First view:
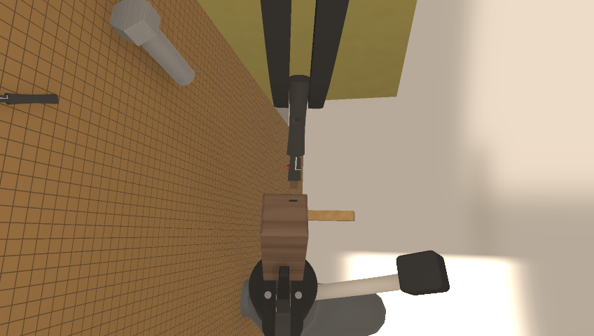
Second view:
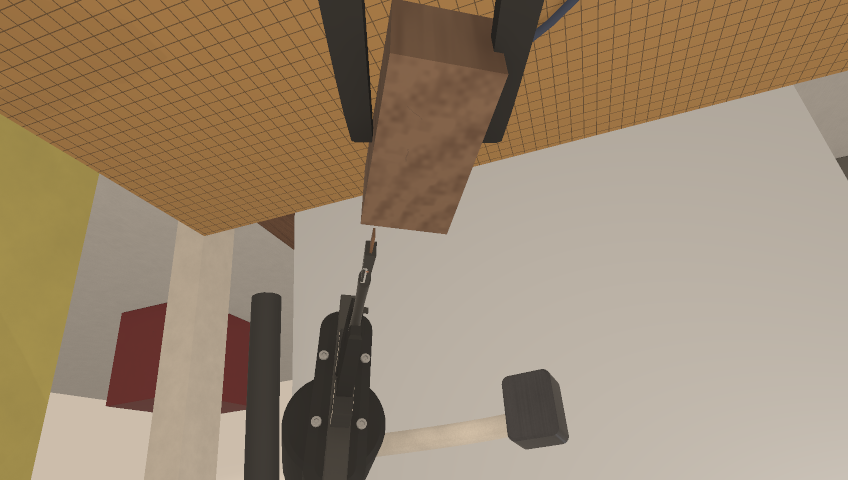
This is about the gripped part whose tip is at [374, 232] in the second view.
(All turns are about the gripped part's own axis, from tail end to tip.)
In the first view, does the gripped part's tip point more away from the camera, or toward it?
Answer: away
